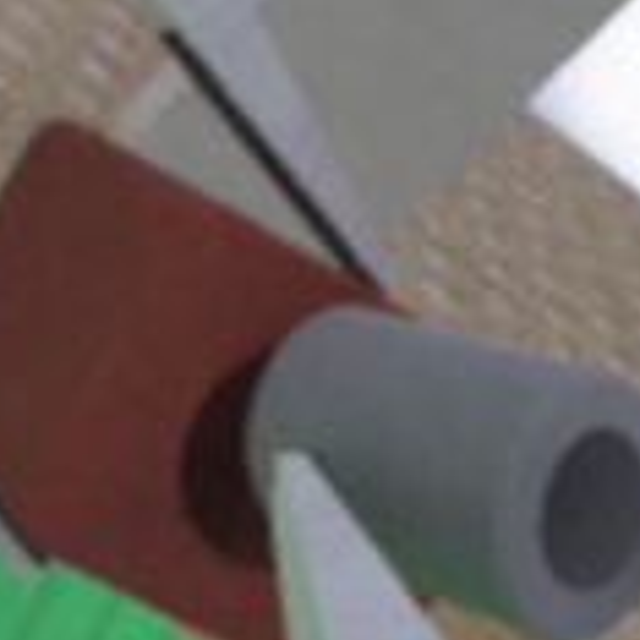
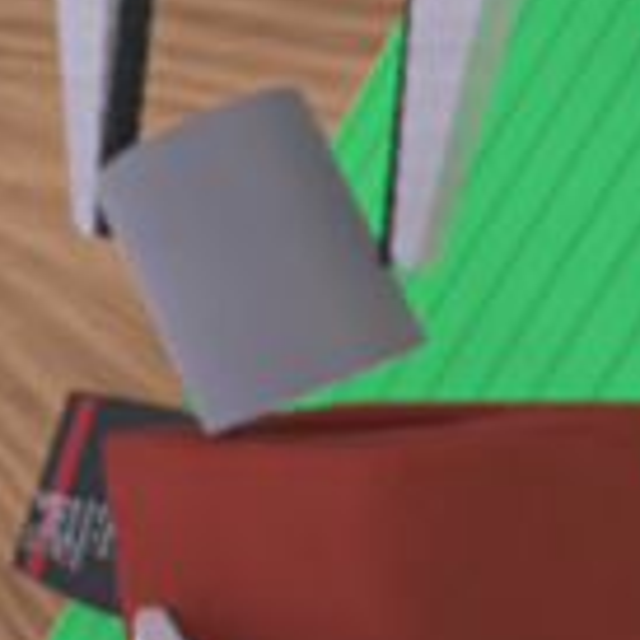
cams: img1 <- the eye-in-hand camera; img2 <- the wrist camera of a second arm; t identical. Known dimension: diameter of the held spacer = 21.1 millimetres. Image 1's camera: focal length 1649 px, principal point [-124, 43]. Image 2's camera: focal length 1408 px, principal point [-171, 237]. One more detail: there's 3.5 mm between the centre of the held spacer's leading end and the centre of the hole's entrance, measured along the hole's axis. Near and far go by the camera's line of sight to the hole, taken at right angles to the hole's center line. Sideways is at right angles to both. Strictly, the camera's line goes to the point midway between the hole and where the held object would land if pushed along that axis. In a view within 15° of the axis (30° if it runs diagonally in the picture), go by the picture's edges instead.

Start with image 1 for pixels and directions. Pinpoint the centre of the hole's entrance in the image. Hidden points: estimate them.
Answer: [295, 465]
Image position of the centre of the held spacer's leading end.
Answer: [338, 425]
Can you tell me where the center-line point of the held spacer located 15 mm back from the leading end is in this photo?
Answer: [477, 471]
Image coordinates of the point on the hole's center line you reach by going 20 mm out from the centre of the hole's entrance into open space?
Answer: [413, 563]
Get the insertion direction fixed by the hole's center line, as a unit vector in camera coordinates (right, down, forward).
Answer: [-0.22, -0.14, 0.97]
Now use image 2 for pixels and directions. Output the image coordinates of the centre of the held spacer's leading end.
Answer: [315, 388]
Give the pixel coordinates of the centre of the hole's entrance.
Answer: [362, 419]
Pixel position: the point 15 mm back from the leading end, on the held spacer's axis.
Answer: [243, 239]
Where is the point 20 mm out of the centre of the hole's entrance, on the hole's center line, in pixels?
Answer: [335, 205]
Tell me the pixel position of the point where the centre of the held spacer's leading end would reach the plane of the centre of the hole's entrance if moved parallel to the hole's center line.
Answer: [320, 426]
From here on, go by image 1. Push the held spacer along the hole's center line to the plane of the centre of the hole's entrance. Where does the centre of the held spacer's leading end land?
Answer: [319, 411]
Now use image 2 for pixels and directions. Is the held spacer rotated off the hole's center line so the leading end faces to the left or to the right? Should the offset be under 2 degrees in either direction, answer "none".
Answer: Right
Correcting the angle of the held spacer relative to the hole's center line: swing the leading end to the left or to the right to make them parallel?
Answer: Left
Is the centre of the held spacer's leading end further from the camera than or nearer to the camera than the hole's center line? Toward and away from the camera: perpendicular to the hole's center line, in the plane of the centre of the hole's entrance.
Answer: Nearer
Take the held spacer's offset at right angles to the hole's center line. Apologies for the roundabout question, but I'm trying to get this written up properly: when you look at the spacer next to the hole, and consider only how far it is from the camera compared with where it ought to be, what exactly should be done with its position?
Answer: Move it farther from the camera
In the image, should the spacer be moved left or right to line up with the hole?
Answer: Right
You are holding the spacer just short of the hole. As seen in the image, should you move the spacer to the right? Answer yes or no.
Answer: Yes
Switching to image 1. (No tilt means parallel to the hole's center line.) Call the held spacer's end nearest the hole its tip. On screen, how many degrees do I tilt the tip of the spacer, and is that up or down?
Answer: 15°, up
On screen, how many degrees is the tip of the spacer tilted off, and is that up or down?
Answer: 15°, down
